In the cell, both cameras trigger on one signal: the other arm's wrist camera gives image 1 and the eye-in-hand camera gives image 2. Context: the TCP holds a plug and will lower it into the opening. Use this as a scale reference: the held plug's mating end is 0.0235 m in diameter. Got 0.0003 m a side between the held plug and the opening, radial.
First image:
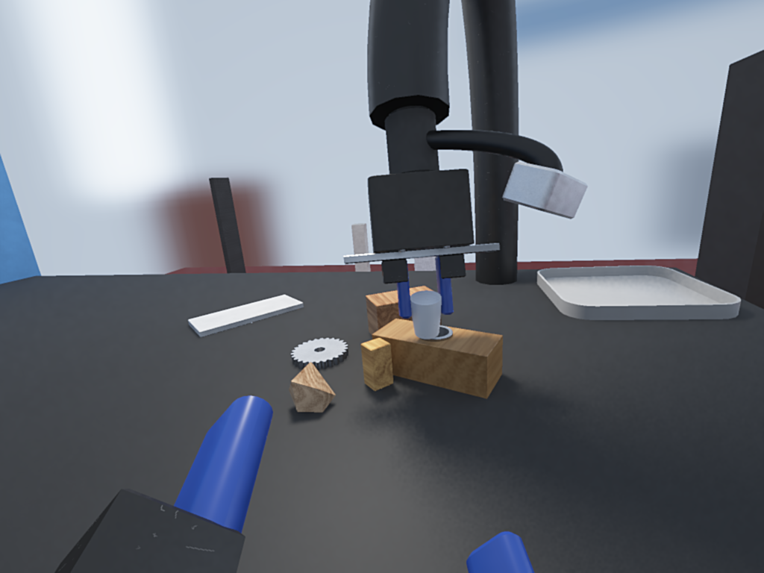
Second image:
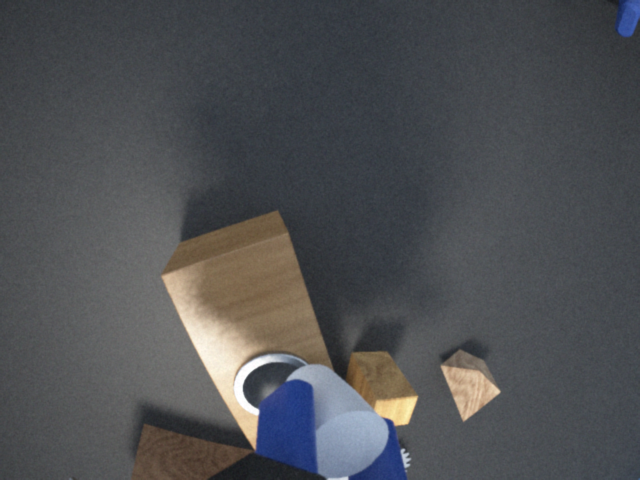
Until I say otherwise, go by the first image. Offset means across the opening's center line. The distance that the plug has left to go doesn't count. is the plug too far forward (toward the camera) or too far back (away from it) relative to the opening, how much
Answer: too far forward, 9.6 mm

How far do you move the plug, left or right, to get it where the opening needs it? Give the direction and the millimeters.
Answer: 7.1 mm right

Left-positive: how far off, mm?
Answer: 7.1 mm

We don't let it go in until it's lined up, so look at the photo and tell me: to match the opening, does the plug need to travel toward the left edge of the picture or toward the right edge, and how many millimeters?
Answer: Toward the right edge, 7.1 mm

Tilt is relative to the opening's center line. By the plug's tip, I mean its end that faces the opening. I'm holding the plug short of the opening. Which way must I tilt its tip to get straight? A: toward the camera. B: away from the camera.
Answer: A

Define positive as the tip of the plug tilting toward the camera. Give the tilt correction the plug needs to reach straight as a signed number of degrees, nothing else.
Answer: 10.2
